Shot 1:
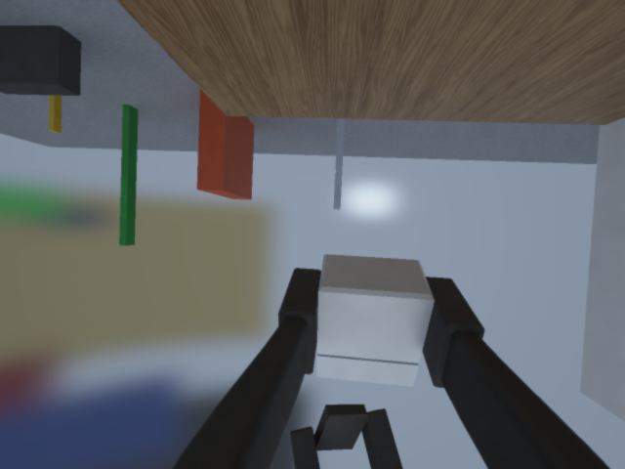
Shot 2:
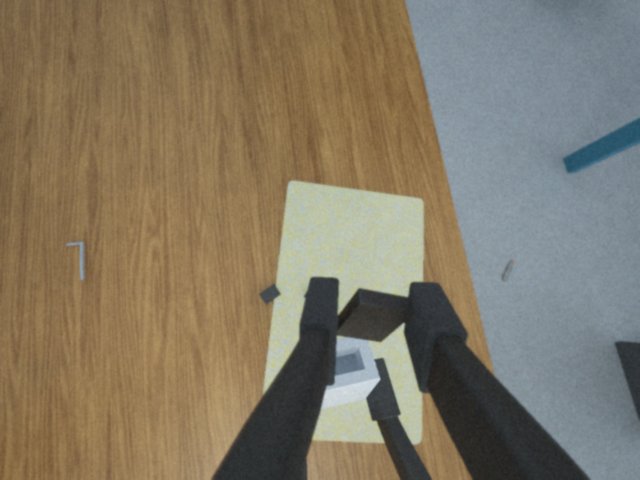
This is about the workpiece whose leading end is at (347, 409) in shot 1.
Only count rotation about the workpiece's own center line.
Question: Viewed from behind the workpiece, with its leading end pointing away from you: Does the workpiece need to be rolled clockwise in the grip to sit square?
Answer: Yes
